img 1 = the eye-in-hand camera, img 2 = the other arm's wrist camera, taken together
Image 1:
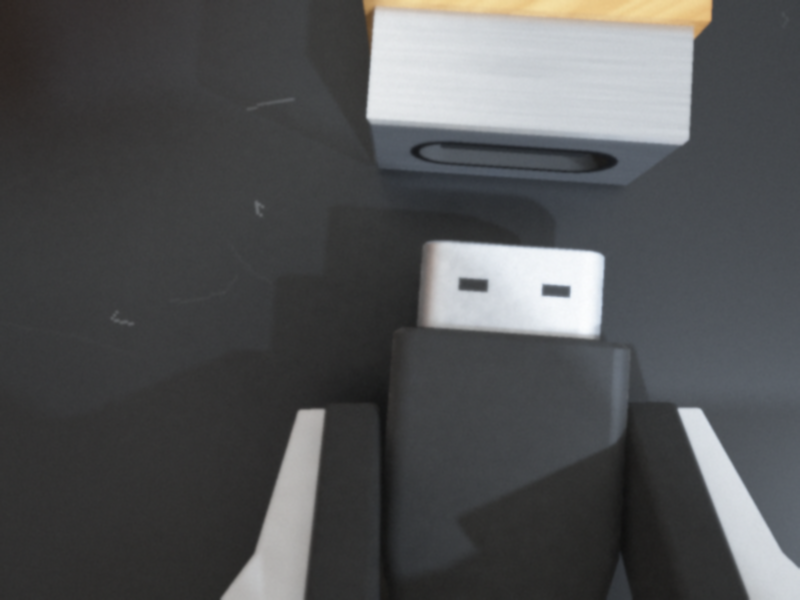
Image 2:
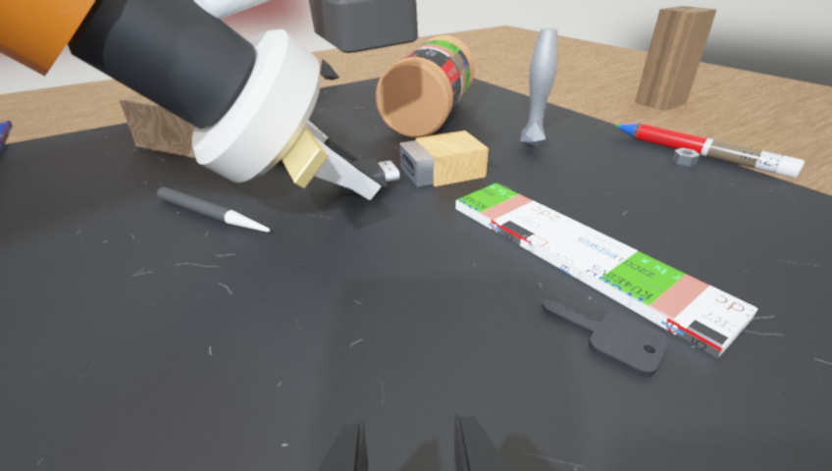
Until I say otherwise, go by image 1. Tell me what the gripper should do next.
Shift the gripped cable plug 1 mm left and 2 mm toward the camera. Then slide it straight in.
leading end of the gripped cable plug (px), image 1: (512, 249)
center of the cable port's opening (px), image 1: (512, 157)
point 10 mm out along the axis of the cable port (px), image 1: (507, 251)
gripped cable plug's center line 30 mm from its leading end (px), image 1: (494, 533)
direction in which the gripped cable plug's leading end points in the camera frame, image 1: [0.07, -1.00, 0.06]
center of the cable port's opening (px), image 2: (408, 164)
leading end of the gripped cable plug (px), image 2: (394, 169)
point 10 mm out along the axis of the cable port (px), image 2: (393, 167)
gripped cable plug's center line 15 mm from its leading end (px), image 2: (371, 173)
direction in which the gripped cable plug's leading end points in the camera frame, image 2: [0.93, -0.21, 0.29]
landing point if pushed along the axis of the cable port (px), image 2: (408, 167)
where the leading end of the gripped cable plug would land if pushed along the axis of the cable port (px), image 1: (518, 162)
